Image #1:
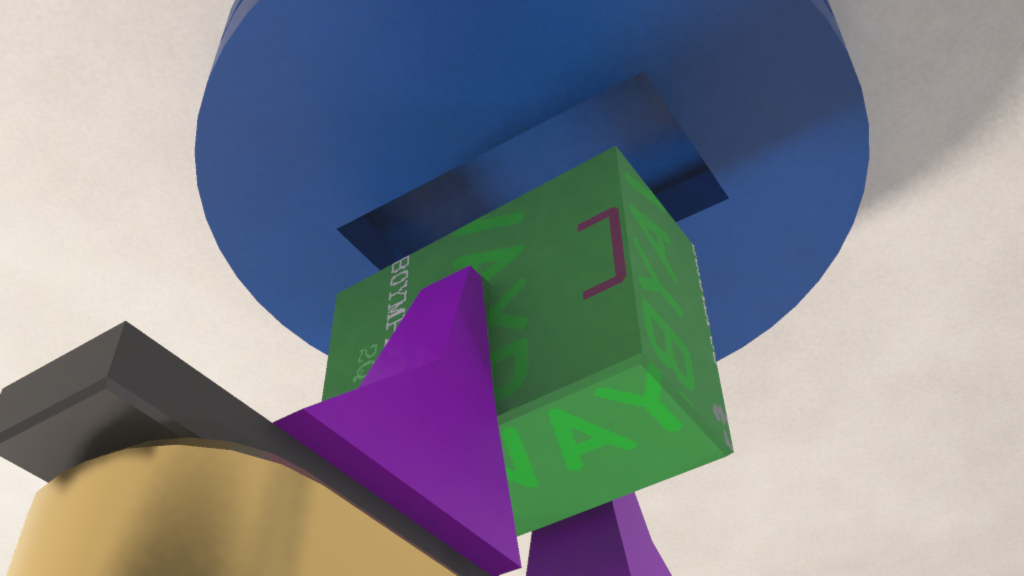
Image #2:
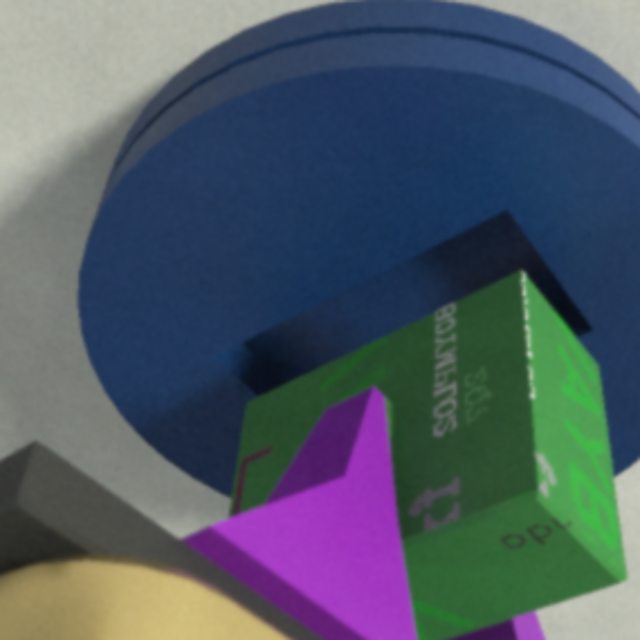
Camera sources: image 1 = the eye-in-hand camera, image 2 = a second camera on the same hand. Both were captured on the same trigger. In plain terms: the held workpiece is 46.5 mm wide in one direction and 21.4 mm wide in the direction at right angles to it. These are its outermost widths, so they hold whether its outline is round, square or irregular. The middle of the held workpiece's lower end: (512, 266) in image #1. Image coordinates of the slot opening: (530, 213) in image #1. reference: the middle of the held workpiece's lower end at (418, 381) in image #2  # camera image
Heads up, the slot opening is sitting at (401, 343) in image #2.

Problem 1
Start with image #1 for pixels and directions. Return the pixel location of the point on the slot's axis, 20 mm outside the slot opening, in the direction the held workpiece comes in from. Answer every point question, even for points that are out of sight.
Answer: (532, 315)
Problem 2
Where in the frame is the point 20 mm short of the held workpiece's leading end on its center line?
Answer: (514, 375)
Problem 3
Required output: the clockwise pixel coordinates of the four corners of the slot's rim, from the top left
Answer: (336, 229), (643, 71), (729, 198), (440, 327)
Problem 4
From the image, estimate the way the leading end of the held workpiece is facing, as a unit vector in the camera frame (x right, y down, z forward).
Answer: [-0.01, -0.71, 0.71]
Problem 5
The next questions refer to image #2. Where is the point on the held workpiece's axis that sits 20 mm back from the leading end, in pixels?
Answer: (416, 492)
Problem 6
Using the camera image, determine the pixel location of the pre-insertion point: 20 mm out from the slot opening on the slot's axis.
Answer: (399, 444)
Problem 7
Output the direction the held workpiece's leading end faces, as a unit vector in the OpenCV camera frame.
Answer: [0.01, -0.75, 0.66]
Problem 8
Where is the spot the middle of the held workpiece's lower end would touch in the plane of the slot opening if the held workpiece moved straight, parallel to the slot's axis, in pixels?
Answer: (418, 336)
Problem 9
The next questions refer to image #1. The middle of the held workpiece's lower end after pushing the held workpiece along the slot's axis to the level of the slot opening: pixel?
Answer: (512, 221)
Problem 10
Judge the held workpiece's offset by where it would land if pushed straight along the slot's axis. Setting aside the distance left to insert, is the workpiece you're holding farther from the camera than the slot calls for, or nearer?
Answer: Farther
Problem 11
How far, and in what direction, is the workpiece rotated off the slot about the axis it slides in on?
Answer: 2 degrees counterclockwise
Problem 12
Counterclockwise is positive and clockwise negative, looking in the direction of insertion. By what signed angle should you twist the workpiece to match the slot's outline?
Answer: -2°
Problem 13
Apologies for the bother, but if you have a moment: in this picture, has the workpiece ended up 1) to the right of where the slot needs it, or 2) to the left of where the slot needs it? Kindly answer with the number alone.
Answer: 2
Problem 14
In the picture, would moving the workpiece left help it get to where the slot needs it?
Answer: No
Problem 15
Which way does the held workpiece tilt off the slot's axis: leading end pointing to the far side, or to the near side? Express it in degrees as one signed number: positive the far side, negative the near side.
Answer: +1
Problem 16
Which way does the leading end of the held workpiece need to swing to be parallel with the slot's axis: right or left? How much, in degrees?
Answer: 1° right
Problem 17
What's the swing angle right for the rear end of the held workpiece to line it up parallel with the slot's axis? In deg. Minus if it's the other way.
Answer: -1
